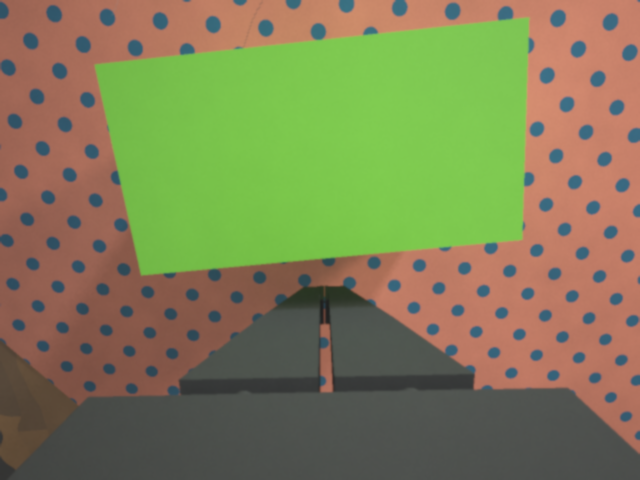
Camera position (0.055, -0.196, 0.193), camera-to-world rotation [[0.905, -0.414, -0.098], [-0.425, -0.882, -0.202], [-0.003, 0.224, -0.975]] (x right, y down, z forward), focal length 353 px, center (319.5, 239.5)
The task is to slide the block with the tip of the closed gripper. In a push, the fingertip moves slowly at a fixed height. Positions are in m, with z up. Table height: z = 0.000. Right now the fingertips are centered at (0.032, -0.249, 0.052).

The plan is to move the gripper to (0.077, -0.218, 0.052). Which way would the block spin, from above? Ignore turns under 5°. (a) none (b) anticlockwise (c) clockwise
b
